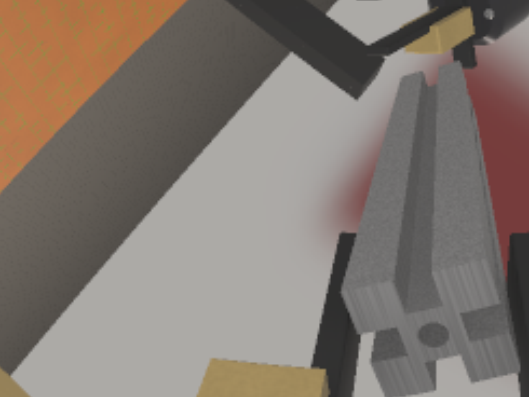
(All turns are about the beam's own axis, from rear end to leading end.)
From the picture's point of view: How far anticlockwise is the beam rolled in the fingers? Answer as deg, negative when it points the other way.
16
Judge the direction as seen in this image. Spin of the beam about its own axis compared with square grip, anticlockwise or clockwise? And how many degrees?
16° anticlockwise
